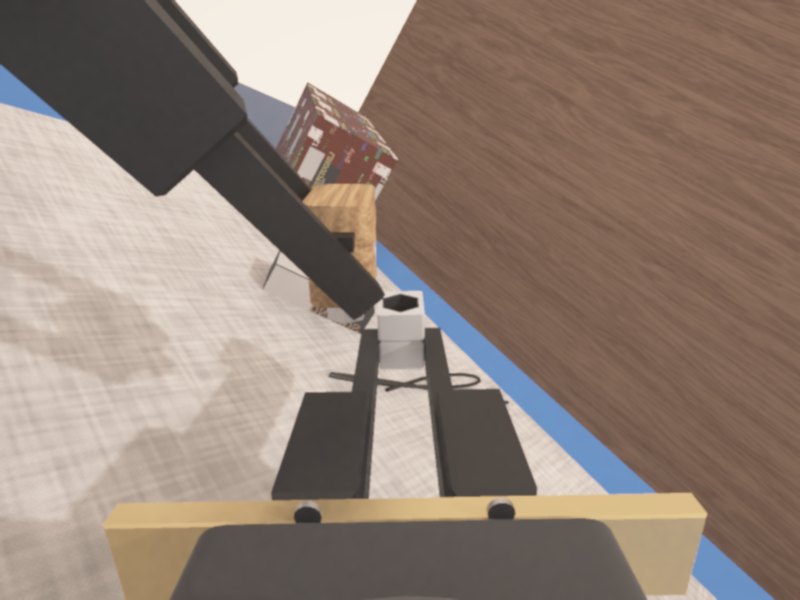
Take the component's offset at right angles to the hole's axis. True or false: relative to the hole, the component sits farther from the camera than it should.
False
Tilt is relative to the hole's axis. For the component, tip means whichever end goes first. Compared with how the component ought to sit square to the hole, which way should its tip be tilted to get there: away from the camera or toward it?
Away from the camera
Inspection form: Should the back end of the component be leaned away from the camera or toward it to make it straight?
The back end should be leaned 3° toward the camera.
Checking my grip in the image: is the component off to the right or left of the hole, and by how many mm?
Left, 17 mm
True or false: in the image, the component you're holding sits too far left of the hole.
True
